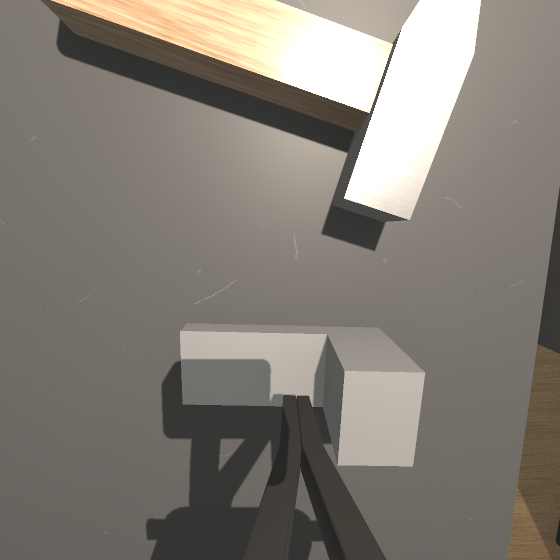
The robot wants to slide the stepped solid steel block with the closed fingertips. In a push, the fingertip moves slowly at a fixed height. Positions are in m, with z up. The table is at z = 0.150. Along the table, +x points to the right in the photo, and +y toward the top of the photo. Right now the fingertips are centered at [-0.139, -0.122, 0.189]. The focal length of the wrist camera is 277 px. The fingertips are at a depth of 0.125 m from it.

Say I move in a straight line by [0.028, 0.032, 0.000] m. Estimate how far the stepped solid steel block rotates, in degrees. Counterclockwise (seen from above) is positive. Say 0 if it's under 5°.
-10

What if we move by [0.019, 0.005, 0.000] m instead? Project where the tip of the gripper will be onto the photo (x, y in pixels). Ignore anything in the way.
[337, 394]

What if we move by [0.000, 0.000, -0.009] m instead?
[294, 394]
